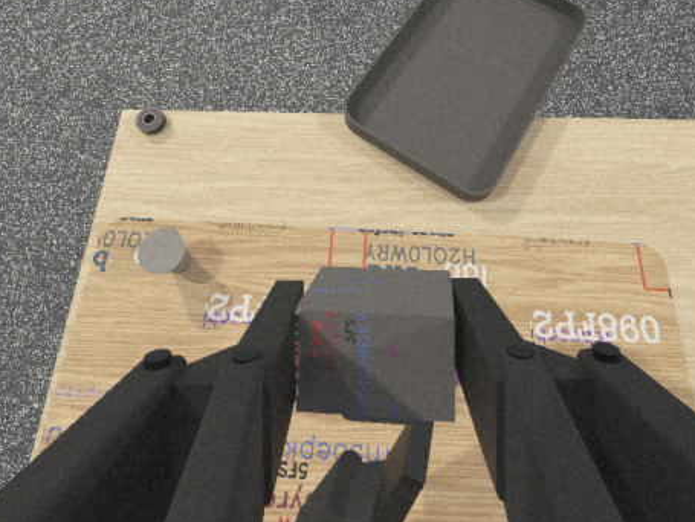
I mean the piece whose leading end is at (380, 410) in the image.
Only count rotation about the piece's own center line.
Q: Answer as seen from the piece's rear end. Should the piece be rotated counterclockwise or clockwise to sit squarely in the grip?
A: counterclockwise

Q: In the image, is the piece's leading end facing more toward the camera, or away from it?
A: away

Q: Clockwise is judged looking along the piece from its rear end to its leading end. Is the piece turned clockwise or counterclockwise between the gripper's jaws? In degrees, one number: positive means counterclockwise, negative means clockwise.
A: -7.7

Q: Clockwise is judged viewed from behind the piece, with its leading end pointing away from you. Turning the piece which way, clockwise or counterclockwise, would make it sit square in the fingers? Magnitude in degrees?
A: counterclockwise, 7.7°
